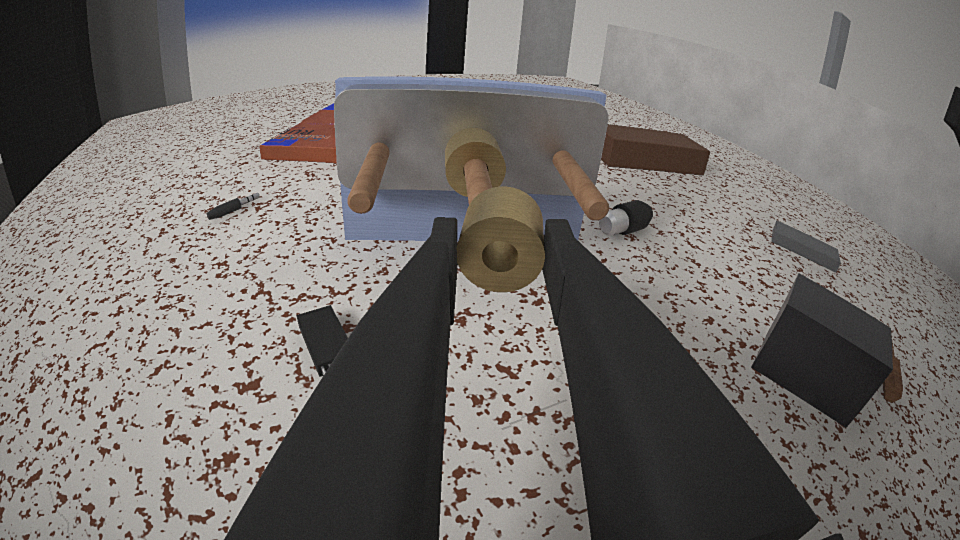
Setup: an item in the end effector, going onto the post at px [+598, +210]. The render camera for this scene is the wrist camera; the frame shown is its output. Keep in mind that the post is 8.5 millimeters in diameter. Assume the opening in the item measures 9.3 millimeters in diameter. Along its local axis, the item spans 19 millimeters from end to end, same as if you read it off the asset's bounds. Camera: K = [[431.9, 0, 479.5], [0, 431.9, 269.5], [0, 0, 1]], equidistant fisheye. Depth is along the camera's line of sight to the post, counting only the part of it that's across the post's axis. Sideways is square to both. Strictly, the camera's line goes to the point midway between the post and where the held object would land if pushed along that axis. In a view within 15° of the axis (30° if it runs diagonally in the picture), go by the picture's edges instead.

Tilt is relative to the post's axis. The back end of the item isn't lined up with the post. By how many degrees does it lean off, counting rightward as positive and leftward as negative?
-8.8°
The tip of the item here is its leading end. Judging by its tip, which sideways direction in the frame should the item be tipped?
Left
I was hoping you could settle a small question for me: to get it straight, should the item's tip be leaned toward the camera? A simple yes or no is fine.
Yes
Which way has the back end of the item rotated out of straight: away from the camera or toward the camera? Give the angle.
Toward the camera, 5.3°
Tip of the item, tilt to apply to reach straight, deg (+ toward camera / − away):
5.3°
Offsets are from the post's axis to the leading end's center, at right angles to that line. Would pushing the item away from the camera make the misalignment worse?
No
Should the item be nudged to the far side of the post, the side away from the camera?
Yes
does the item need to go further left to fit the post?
no
